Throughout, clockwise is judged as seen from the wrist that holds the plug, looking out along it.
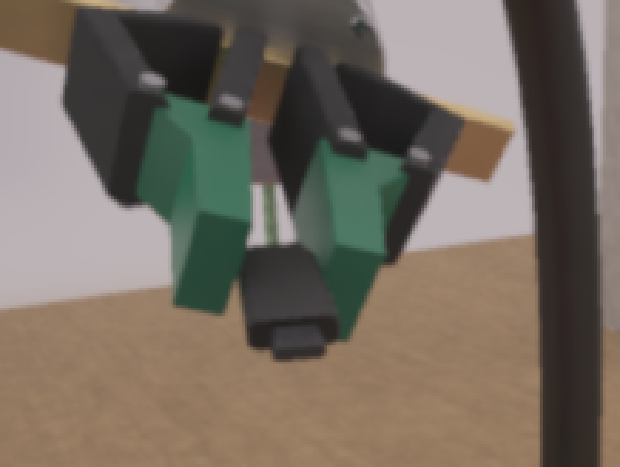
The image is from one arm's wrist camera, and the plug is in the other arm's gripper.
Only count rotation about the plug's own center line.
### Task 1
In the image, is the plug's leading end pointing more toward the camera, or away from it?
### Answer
Toward

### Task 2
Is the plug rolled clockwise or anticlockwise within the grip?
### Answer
Clockwise

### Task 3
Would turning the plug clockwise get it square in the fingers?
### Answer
No
